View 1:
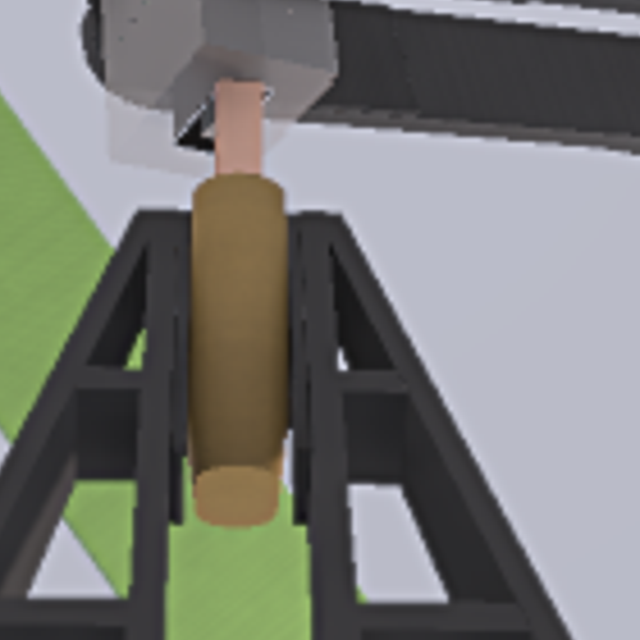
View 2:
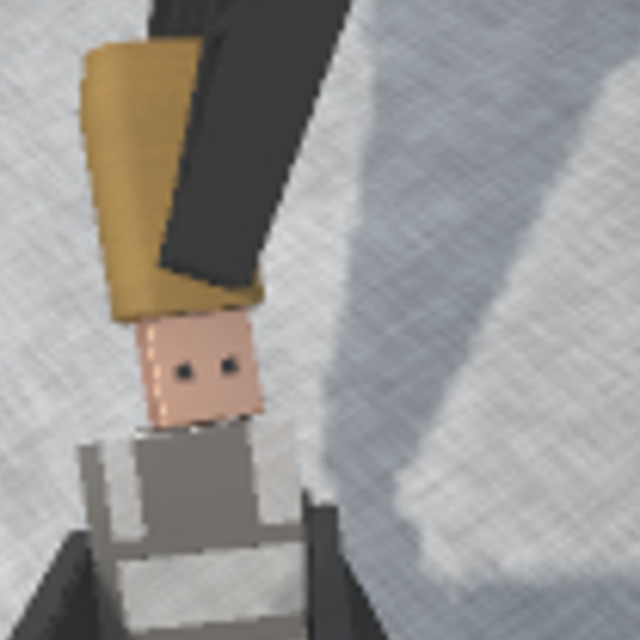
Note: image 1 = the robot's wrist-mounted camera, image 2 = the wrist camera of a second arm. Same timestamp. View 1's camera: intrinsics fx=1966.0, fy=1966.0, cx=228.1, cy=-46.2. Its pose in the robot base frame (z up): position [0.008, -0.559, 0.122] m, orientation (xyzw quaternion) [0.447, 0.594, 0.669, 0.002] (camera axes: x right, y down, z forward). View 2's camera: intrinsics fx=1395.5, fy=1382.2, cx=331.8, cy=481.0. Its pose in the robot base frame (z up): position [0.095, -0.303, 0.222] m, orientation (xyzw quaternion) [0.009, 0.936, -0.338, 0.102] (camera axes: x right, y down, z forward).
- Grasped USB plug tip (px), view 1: (238, 112)
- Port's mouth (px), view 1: (221, 118)
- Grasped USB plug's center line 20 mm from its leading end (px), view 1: (237, 287)
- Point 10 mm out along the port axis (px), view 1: (228, 202)
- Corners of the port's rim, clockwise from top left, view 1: (226, 80), (271, 90), (216, 153), (172, 145)
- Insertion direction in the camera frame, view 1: [-0.08, -0.79, 0.61]
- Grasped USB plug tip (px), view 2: (208, 422)
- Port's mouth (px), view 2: (190, 426)
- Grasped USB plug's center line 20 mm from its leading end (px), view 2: (179, 242)
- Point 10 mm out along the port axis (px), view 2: (179, 337)
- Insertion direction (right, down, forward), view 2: [0.11, 0.99, 0.13]
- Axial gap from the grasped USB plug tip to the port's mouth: 0.4 mm
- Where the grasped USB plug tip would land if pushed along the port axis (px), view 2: (208, 425)
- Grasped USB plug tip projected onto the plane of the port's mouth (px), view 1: (238, 109)
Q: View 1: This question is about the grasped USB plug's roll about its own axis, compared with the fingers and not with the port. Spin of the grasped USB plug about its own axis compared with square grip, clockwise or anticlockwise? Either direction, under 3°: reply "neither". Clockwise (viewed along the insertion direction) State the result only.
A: neither
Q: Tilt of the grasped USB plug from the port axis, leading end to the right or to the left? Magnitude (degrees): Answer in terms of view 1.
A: Right, 5°
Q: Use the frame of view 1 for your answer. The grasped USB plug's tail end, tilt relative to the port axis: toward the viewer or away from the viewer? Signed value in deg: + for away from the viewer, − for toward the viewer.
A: 0
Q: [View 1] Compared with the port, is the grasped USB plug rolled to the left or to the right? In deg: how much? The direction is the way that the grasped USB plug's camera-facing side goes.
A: Left, 26°
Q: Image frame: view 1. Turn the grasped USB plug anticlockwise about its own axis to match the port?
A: No
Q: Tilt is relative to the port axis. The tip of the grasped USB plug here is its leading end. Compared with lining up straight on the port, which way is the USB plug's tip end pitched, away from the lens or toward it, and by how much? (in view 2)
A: Toward the lens, 4°
